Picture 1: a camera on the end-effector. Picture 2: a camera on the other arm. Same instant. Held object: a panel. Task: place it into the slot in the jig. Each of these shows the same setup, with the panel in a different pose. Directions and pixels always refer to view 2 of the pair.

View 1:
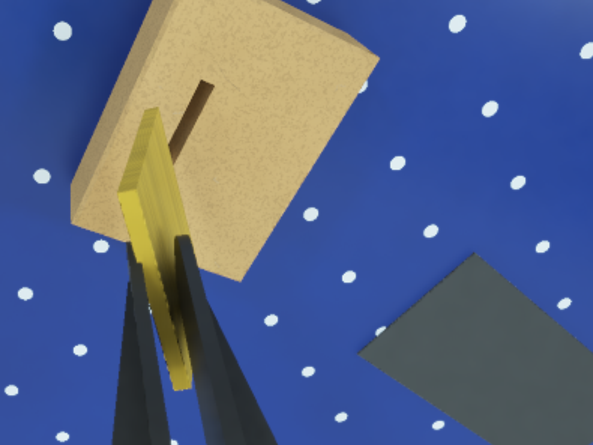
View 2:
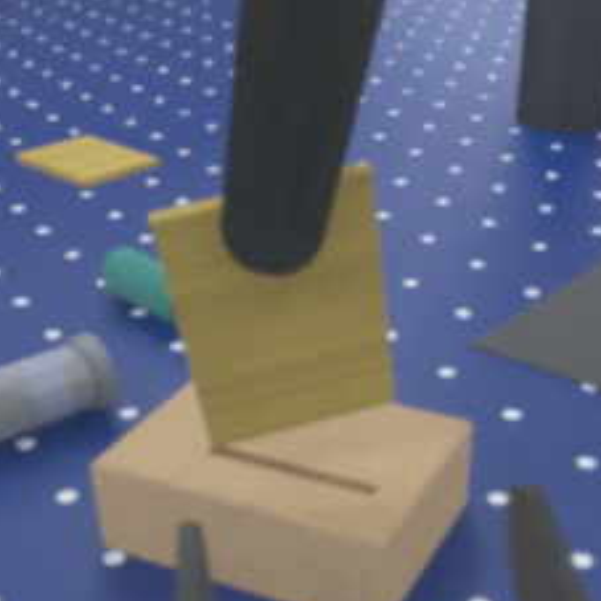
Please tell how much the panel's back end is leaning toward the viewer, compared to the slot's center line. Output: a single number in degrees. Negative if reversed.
10.3
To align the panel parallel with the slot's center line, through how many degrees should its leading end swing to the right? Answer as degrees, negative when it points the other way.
-6.7
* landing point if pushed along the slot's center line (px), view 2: [304, 473]

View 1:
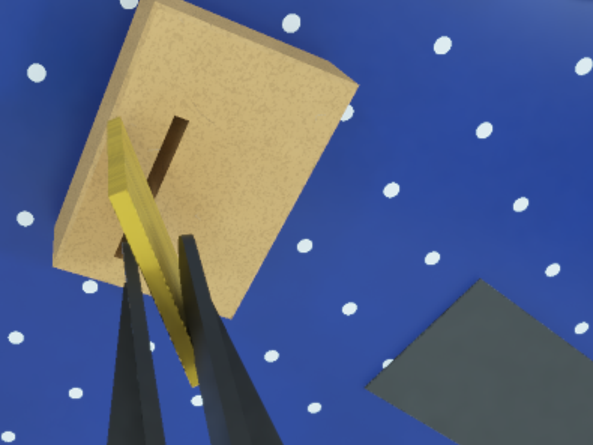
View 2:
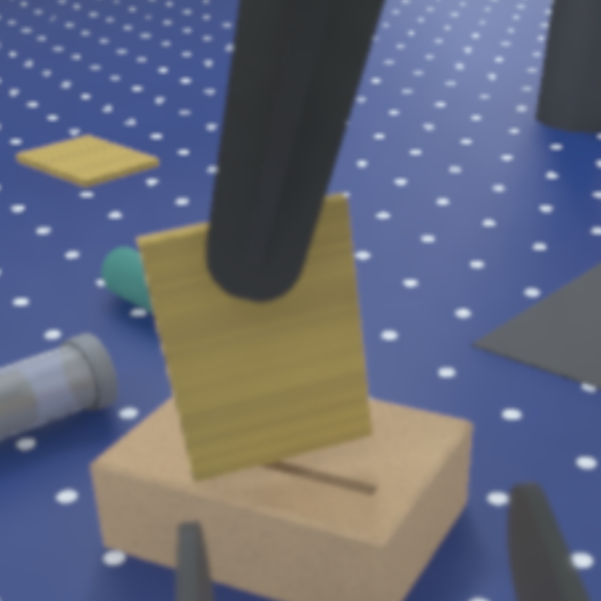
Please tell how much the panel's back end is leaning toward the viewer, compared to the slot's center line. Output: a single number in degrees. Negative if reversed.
1.2
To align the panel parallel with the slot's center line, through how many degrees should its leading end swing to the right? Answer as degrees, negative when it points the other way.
-5.9
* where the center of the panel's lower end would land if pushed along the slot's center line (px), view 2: [284, 473]

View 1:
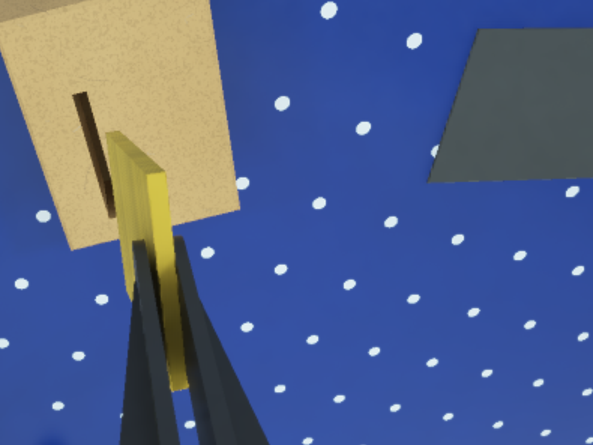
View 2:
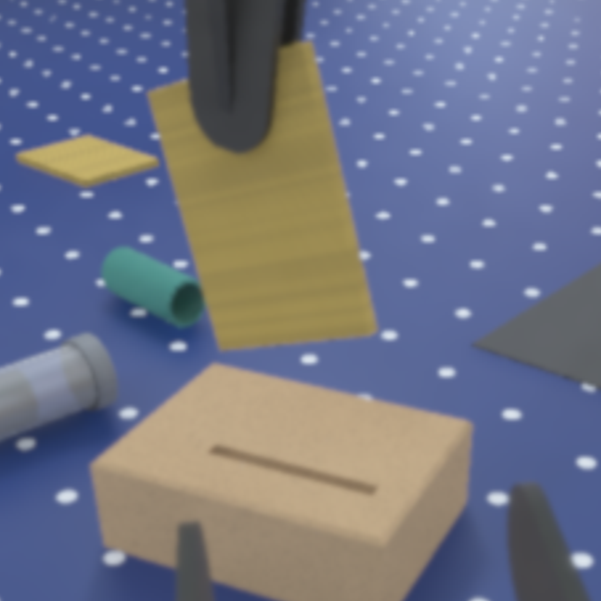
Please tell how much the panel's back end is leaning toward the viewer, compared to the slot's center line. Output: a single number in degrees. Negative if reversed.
-16.0
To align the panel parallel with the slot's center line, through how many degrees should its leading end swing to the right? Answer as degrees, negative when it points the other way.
-12.4
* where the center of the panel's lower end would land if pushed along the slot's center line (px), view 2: [298, 459]

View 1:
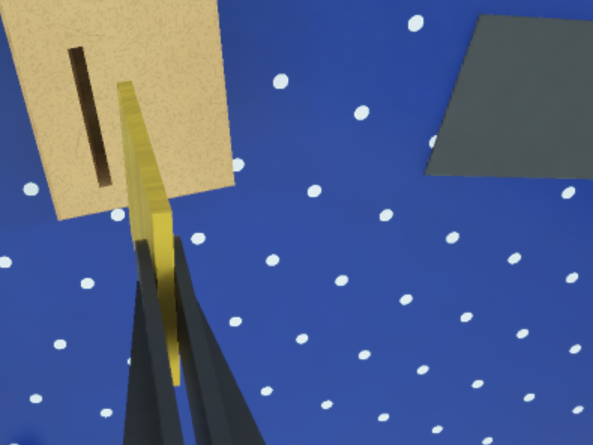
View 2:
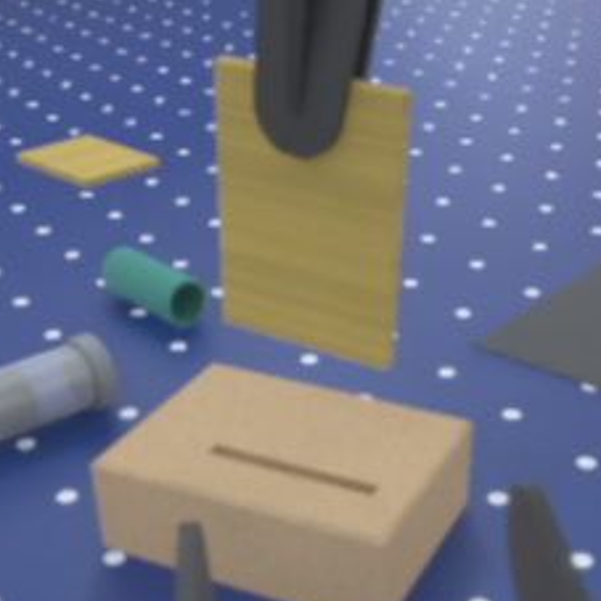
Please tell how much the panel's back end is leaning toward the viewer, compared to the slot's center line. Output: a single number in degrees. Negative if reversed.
0.1
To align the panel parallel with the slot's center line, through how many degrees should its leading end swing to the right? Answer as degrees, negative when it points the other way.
2.1
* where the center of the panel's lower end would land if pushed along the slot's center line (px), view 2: [308, 451]

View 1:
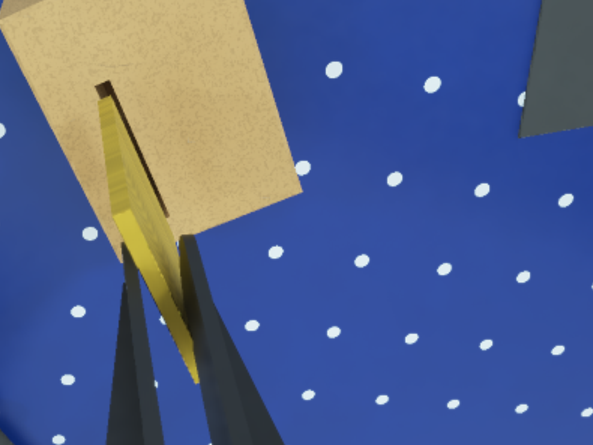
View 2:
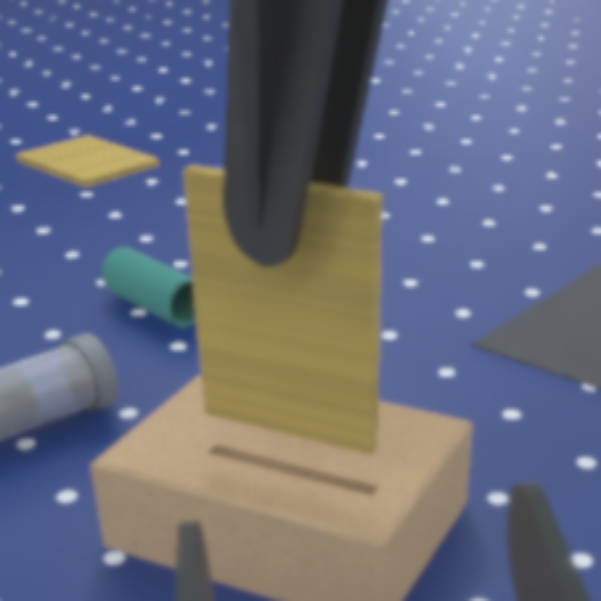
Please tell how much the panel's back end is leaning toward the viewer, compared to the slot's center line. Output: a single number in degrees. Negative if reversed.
-0.3
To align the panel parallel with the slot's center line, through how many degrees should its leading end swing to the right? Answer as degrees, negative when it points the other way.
0.0
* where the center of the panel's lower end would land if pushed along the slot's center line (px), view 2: [290, 469]
